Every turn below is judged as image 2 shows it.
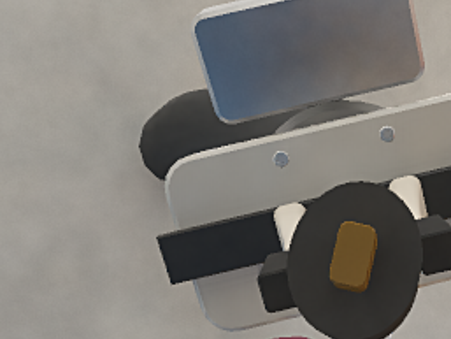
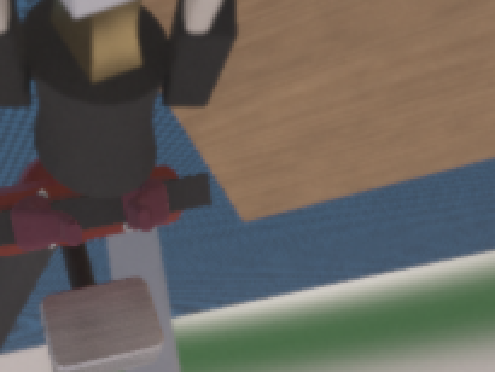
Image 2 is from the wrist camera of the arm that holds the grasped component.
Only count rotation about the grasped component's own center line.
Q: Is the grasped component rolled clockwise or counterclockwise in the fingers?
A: Counterclockwise
